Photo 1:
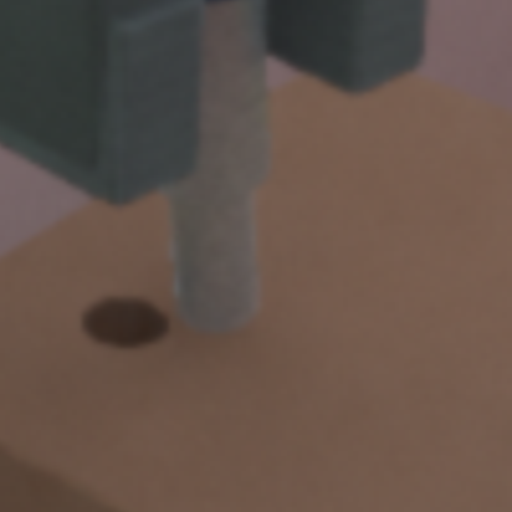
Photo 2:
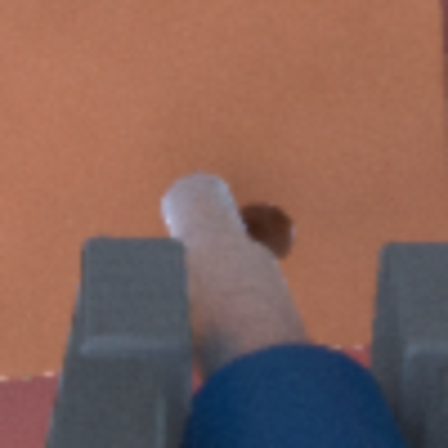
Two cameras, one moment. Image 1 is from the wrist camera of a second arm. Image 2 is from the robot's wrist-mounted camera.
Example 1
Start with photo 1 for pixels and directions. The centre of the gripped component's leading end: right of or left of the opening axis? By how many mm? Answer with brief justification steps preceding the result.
Tip at (218, 307), opening at (125, 321)
Gap along the axis ≈ 0.6 mm
Pushed straight in, it lands at (217, 314)
Its miss has a component of 91.6 px right
Scale that way ≈ 12.7 px/mm
Offset = 91.6 / 12.7 = 7.2 mm
Answer: right, 7.2 mm
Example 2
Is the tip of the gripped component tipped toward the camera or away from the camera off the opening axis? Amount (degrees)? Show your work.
If it were straight, the gripped component would be seen about 57° from end-on
It's seen about 51° from end-on
Its back end leans 57 - 51 = 6° toward the camera, so its tip points away from the camera
Answer: away, 6°
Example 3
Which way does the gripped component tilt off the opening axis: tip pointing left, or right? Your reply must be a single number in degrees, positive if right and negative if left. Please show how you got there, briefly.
Tip at (218, 307)
20 mm back along its center line: (204, 97)
If it were straight, that would be at (231, 83)
The difference has a component of 27.3 px left
At about 13.09 px/mm, that's 27.3 / 13.09 = 2.1 mm
Its back end leans asin(2.1 / 20) = 6° that way, so its tip points right
Answer: +6
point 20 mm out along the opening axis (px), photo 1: (136, 96)
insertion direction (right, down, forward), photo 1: [-0.07, 0.94, 0.34]
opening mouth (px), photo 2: (259, 235)
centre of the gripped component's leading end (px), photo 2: (196, 201)
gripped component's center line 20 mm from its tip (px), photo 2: (243, 327)
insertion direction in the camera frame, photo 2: [0.00, -0.39, 0.92]
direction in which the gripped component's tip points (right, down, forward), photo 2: [-0.15, -0.39, 0.91]
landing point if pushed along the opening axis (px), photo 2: (196, 198)
